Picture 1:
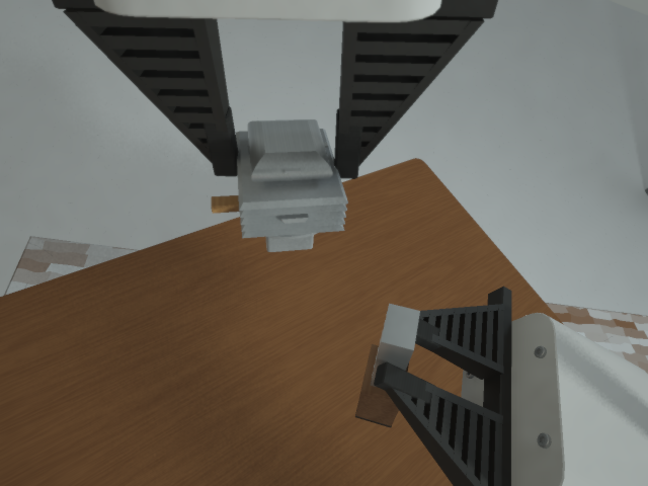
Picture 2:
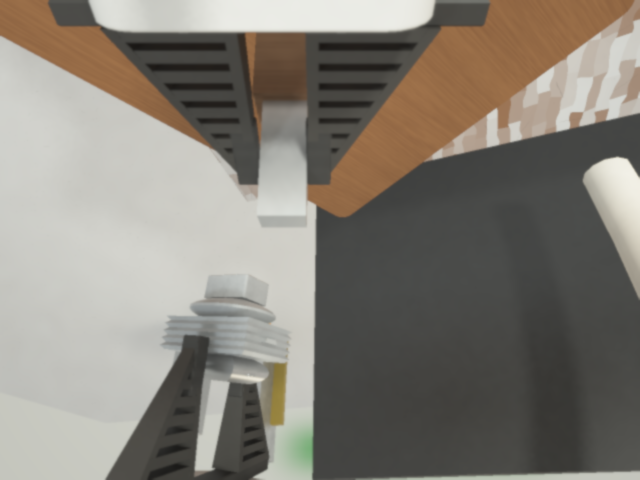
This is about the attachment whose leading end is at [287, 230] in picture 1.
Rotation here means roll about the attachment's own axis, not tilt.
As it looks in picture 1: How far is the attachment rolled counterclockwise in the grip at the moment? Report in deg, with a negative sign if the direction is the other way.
10
